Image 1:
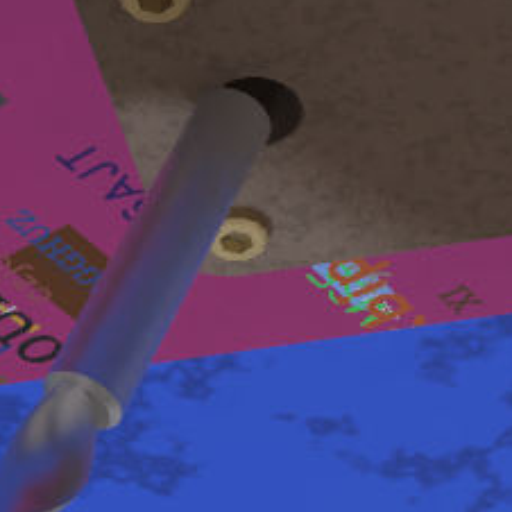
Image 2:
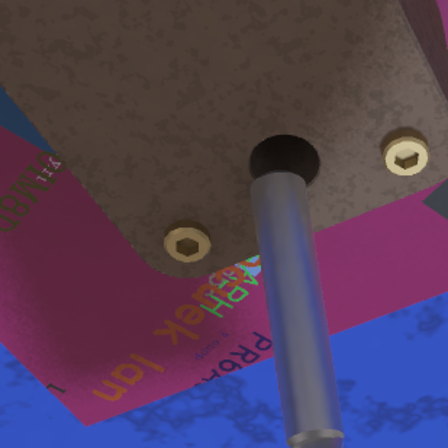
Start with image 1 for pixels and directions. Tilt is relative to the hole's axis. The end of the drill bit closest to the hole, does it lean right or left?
It leans right.
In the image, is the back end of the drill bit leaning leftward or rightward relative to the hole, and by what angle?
Leftward, 21°
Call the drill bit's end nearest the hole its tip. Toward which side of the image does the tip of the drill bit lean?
Right
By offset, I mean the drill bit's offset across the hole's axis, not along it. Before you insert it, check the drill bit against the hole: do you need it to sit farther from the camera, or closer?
Farther
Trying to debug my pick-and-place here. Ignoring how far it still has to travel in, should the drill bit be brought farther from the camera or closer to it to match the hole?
Farther
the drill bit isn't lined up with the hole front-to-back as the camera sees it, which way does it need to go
back, away from the camera
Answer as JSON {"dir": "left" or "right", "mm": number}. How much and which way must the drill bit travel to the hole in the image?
{"dir": "right", "mm": 1.1}
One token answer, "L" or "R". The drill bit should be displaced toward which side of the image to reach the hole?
R
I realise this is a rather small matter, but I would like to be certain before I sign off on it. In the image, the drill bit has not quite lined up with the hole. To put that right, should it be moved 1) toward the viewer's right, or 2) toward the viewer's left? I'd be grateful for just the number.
1
